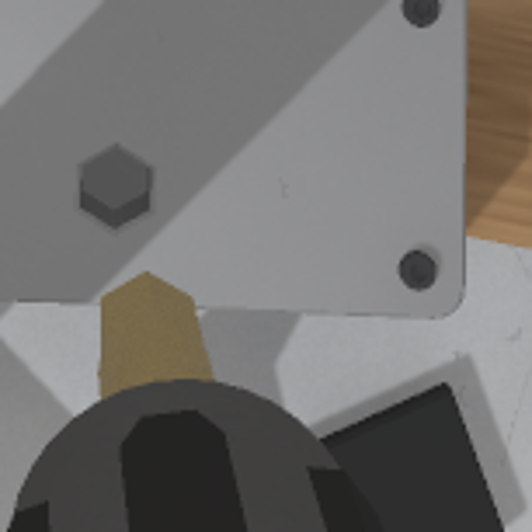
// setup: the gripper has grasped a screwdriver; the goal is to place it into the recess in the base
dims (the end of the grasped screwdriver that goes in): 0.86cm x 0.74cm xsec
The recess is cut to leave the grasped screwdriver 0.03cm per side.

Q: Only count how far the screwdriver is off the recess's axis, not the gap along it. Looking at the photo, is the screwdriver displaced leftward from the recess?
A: No
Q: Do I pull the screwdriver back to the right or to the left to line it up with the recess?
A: left
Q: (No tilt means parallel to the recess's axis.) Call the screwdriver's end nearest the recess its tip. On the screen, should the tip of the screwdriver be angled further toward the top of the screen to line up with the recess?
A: No
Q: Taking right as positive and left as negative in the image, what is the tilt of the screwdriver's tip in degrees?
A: -2°
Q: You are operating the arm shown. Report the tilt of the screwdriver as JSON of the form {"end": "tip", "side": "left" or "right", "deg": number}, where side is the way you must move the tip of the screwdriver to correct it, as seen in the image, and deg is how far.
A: {"end": "tip", "side": "right", "deg": 2}
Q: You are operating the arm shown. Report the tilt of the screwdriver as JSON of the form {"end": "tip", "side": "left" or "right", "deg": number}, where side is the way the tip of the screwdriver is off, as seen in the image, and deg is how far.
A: {"end": "tip", "side": "left", "deg": 2}
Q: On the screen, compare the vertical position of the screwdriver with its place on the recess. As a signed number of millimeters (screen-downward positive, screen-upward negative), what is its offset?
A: -3.8 mm
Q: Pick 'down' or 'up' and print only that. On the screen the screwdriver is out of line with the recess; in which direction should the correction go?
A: down
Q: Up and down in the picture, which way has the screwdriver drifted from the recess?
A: Up
